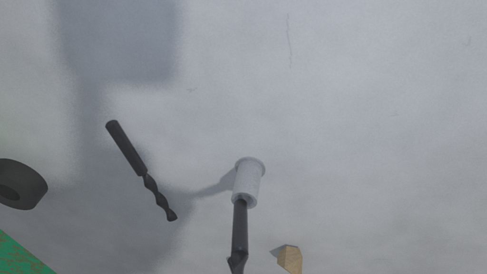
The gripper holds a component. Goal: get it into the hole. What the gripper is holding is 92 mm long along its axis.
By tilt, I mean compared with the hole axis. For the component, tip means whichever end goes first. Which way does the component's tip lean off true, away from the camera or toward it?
Away
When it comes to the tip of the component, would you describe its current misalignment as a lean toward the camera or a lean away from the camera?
Away
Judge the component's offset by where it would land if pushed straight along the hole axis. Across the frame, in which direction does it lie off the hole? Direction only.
left
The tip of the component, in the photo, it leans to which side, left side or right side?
left
